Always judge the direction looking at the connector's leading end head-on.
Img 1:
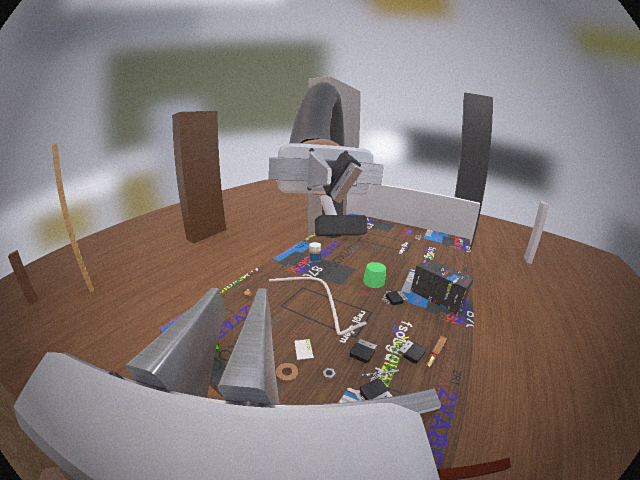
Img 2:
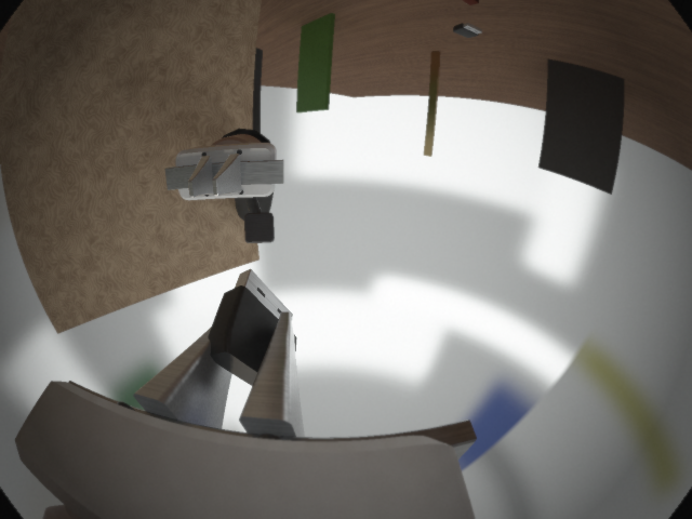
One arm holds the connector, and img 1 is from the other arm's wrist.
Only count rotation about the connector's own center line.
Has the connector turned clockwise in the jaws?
yes
